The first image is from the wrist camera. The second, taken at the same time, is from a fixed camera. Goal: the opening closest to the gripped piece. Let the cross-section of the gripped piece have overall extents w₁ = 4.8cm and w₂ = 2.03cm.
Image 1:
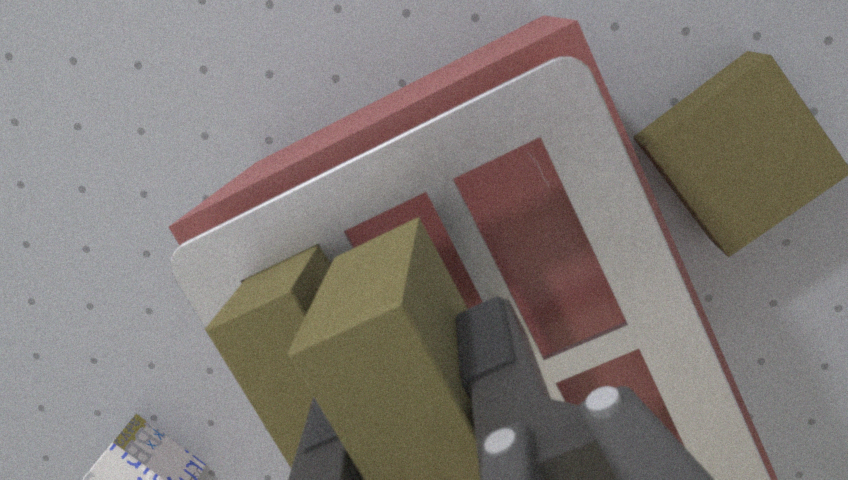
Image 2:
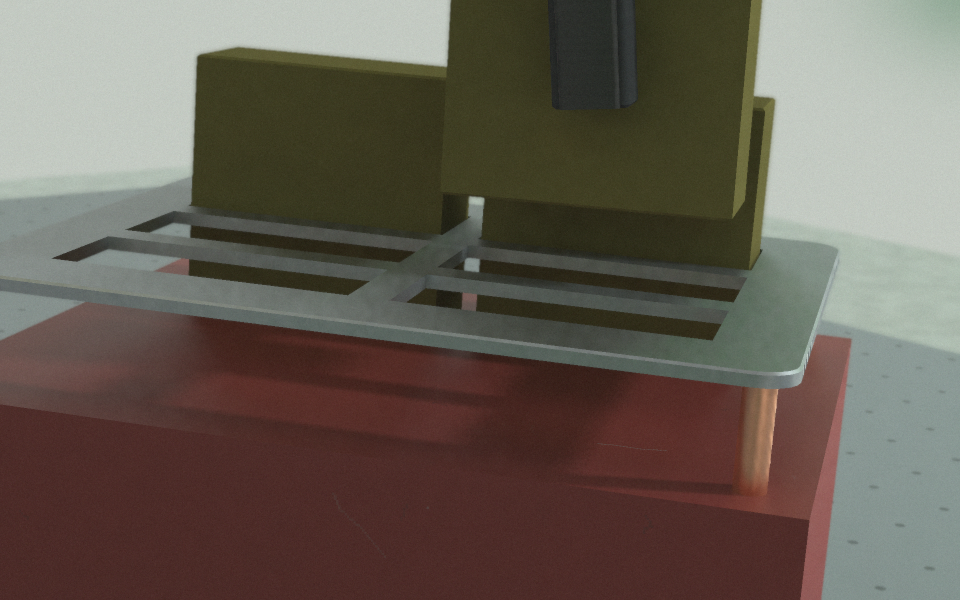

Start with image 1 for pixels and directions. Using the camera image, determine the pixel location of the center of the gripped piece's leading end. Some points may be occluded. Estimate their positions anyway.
(428, 330)
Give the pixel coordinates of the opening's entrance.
(432, 302)
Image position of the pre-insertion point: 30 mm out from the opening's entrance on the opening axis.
(425, 359)
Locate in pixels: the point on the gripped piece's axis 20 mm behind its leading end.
(423, 373)
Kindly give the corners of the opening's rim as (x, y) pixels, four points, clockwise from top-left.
(343, 231), (426, 191), (518, 371), (438, 404)
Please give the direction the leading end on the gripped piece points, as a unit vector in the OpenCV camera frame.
[0.06, -0.30, 0.95]
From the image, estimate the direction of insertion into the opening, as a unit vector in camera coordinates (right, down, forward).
[0.06, -0.29, 0.96]
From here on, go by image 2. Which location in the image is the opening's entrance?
(594, 272)
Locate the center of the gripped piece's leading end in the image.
(594, 198)
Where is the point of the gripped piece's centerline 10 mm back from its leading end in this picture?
(598, 139)
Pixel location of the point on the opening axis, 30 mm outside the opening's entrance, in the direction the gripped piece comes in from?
(610, 93)
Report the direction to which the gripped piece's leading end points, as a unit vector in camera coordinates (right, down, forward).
[-0.06, 0.97, 0.22]
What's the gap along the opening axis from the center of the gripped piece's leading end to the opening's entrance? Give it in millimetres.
12.2 mm
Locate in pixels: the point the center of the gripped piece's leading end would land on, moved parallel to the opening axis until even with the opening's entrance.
(588, 270)
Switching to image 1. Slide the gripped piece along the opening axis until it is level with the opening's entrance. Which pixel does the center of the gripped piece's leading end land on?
(430, 309)
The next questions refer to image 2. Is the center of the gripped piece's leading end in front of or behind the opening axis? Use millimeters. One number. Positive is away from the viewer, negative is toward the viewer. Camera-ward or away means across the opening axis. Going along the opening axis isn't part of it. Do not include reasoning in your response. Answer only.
1.3
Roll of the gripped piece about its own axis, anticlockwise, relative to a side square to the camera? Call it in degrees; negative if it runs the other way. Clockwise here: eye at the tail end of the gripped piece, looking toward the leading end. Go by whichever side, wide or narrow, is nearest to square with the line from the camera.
-9
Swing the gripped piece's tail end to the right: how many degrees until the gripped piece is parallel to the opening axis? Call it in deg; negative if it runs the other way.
1
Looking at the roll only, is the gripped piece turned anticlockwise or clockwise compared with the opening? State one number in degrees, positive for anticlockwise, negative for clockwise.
0
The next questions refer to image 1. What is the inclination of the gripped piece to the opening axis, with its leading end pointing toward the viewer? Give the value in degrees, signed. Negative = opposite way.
1
